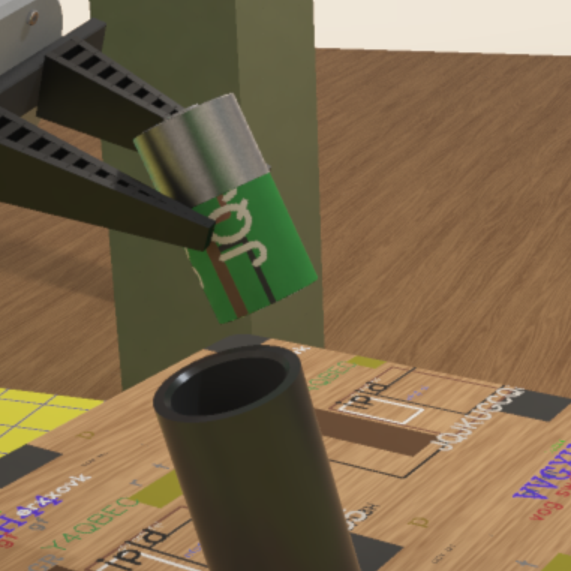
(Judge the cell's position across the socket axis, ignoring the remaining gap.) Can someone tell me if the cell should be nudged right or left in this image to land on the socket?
It should be nudged left.
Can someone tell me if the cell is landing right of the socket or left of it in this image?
It's landing right of it.
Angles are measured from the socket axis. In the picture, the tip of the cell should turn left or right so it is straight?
left
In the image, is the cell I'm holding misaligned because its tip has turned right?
Yes
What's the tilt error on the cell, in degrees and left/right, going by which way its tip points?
8° right
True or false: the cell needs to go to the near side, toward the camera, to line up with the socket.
True
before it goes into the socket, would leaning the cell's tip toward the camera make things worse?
yes
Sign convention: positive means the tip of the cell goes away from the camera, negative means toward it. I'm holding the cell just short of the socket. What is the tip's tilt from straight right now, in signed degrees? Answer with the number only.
-19
